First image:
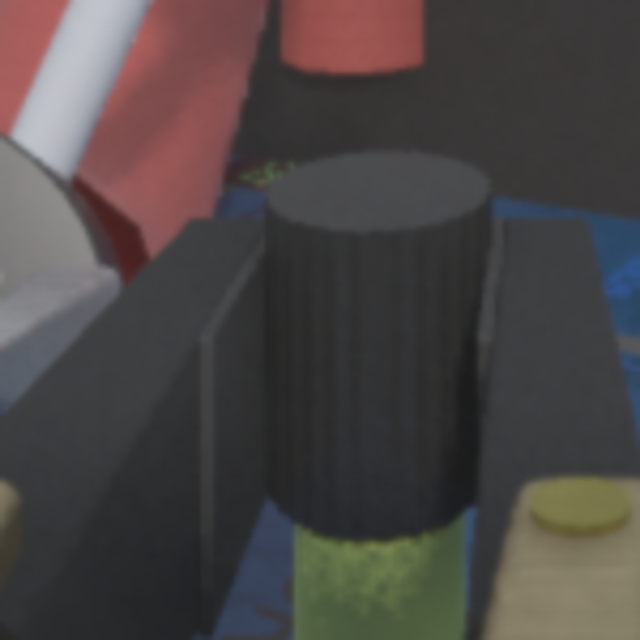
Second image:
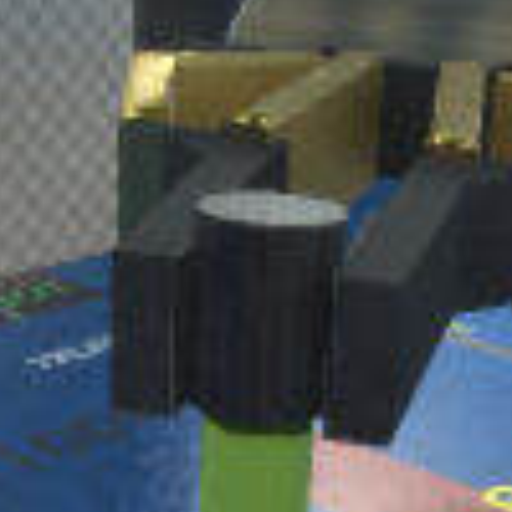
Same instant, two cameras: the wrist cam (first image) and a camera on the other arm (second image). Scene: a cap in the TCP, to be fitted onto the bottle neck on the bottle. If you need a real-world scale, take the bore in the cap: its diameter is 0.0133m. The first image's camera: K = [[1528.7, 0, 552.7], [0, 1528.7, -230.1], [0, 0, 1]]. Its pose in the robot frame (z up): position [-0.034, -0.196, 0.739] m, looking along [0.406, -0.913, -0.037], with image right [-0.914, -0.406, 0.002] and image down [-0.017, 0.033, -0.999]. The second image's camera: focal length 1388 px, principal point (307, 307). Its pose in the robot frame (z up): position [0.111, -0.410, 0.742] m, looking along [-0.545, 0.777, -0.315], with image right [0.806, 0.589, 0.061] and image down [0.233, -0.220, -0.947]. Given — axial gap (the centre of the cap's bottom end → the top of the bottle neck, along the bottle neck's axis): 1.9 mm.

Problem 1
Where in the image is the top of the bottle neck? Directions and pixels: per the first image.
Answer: (380, 500)
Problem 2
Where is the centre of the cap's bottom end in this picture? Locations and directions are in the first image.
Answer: (380, 475)
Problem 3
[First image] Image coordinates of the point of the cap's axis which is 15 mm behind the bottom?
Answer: (379, 283)
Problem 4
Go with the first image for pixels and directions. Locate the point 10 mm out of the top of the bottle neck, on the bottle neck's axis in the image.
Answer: (380, 369)
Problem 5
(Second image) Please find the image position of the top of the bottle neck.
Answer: (259, 416)
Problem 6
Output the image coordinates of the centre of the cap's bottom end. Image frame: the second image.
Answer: (260, 400)
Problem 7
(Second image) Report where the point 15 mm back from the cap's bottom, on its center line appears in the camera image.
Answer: (268, 272)
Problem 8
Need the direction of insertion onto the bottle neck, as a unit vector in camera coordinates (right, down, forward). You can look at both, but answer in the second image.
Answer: [-0.06, 0.95, 0.31]
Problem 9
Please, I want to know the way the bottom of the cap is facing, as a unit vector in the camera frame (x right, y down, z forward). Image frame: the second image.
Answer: [-0.07, 0.96, 0.27]
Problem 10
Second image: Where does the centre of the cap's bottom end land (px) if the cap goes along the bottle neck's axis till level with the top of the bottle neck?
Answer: (259, 415)
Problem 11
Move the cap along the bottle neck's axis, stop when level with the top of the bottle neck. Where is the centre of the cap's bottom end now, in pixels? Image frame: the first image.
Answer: (380, 500)
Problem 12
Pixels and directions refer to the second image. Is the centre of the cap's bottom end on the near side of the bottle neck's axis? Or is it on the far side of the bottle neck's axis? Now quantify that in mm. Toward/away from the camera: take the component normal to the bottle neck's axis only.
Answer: 0.1 mm to the far side
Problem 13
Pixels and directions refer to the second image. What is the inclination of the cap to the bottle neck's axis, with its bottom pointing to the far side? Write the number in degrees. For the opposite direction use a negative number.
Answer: -3
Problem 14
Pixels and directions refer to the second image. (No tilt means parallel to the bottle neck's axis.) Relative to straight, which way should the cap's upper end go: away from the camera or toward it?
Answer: Its upper end should go toward the camera.
